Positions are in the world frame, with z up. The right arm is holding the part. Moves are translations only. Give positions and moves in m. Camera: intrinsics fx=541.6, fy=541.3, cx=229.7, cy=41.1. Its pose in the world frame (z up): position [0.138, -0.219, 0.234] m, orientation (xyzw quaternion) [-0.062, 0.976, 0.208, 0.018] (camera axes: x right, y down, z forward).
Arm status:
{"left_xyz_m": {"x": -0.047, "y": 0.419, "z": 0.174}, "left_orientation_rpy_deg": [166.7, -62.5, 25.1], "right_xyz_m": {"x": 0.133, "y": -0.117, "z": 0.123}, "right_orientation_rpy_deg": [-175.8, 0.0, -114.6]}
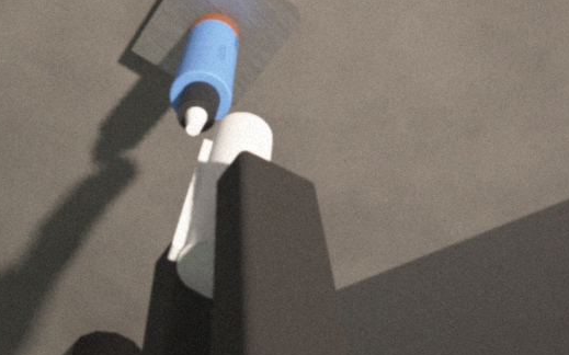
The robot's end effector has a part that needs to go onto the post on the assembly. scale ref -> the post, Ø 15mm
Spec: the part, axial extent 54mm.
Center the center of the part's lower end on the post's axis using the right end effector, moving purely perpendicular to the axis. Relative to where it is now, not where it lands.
{"x": 0.017, "y": 0.001, "z": 0.000}
